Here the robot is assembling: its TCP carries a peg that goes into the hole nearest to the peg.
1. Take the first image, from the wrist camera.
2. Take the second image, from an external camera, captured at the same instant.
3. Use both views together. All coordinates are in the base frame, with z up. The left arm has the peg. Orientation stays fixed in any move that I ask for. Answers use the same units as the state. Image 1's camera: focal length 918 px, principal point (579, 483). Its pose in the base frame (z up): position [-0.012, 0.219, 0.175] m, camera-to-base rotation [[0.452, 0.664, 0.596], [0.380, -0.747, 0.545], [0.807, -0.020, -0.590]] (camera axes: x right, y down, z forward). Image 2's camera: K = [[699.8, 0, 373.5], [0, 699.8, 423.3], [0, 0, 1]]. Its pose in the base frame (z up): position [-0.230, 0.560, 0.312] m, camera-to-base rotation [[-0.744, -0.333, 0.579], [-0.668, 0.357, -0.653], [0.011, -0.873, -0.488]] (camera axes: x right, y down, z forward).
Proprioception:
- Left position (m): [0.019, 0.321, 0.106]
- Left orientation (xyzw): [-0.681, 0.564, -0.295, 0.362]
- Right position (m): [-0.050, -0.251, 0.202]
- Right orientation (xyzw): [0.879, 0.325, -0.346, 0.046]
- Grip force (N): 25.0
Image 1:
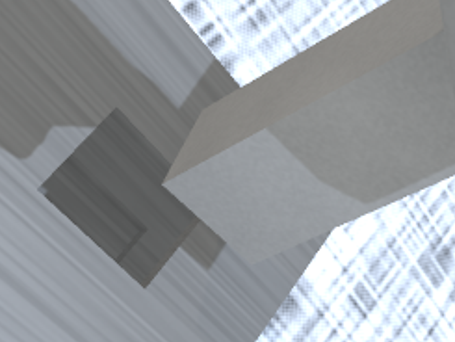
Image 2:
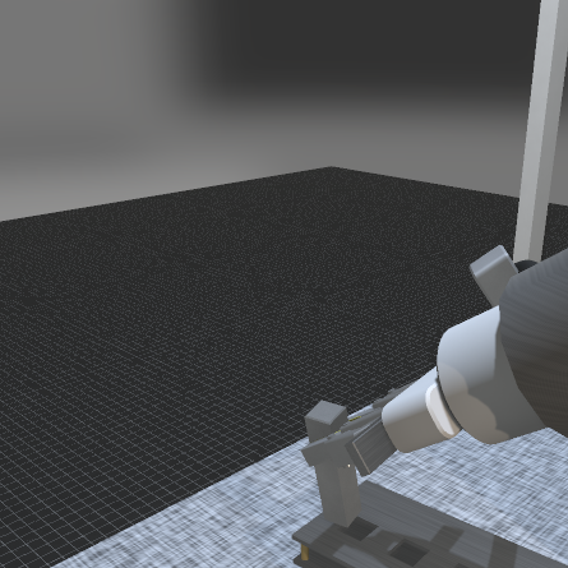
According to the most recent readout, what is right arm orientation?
[0.879, 0.325, -0.346, 0.046]
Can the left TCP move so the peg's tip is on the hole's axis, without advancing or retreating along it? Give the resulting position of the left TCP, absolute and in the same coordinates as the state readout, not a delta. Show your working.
Now at [0.019, 0.321, 0.106]
Move by [-0.006, -0.007, 0.000]
x: 0.019 - 0.006 = 0.013
y: 0.321 - 0.007 = 0.314
z: 0.106 + 0.000 = 0.106
So: [0.013, 0.314, 0.106]
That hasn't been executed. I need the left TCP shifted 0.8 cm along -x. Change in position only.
[-0.008, 0.000, 0.000]
